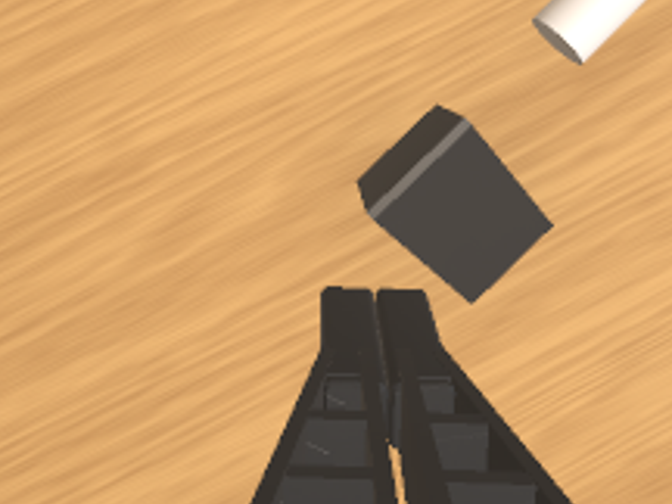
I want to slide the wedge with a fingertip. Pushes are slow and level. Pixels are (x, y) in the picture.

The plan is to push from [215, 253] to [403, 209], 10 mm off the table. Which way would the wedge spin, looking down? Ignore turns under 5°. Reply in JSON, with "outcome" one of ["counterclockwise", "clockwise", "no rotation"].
{"outcome": "no rotation"}
